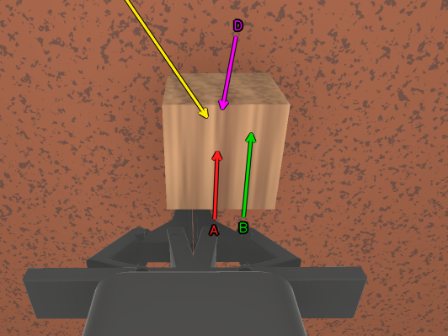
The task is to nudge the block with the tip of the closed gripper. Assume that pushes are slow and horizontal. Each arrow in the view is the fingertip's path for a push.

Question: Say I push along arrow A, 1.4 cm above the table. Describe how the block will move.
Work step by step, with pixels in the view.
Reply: The push goes from (214, 218) to (217, 152).
In the view, it goes mostly up.
The center of mass is at (219, 138).
The push's line passes through the center of mass.
Pushing up, through the center of mass, slides it with almost no turn.
Answer: It slides along with almost no turn.
